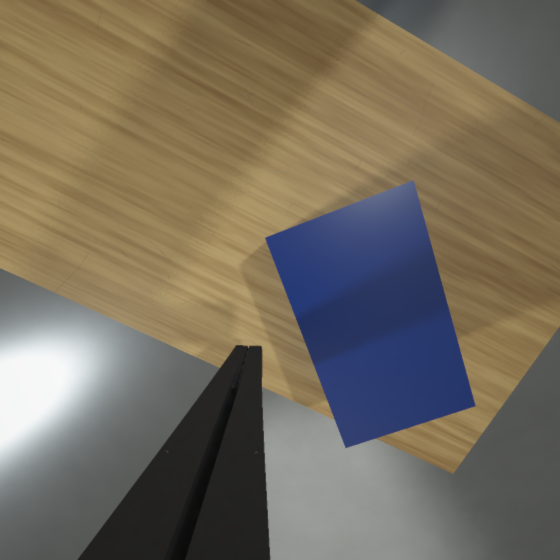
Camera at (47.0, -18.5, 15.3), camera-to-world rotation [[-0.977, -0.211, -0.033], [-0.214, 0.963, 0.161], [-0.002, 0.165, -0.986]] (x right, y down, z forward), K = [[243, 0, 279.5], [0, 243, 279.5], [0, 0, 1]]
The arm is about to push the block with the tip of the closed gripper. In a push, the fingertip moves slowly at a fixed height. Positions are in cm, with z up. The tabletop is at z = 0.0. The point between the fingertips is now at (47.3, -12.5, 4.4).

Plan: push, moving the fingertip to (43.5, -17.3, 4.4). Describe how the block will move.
It slides, and turns clockwise by about 30° (seen from above).

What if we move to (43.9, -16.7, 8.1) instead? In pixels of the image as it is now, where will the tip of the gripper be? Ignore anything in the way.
(366, 318)
